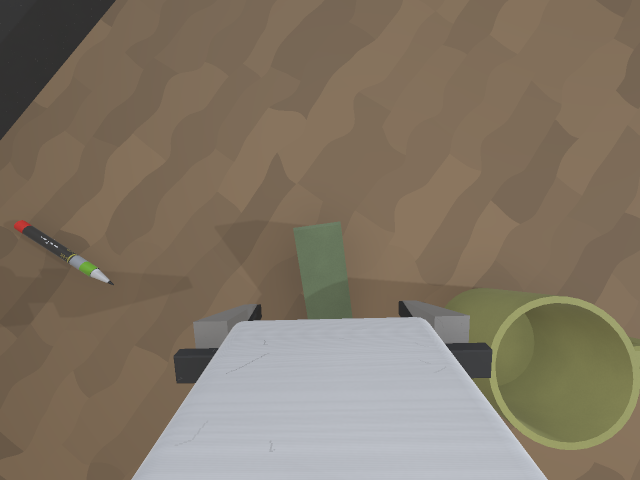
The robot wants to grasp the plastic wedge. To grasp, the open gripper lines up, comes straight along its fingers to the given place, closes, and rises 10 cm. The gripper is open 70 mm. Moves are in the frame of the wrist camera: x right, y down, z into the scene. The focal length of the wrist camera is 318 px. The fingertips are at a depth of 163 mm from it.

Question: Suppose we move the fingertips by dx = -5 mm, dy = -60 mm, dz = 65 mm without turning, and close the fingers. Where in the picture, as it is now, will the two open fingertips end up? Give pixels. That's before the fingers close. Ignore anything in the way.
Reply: (271, 206) and (369, 203)

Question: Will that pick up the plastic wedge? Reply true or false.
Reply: false

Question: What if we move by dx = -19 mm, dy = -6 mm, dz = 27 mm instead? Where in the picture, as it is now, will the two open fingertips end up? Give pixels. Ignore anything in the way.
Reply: (237, 290) and (354, 287)

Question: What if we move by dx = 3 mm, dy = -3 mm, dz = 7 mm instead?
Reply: (269, 302) and (401, 299)
